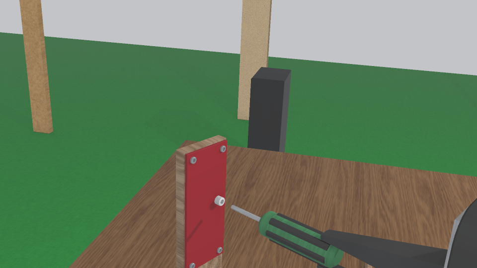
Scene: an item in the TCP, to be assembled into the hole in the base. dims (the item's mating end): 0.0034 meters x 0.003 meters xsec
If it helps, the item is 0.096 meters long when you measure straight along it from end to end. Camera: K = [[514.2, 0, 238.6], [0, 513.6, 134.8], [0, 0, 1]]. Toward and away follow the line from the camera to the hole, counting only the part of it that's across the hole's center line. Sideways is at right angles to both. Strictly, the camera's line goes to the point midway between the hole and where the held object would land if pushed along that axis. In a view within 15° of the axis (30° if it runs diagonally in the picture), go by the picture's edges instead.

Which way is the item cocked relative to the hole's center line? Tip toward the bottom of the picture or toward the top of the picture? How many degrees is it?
0°
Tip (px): (232, 206)
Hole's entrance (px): (222, 202)
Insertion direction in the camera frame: [-0.75, -0.27, 0.61]
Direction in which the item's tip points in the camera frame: [-0.75, -0.26, 0.61]
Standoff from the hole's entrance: 11 mm
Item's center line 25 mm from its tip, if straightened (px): (256, 218)
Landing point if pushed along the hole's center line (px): (222, 202)
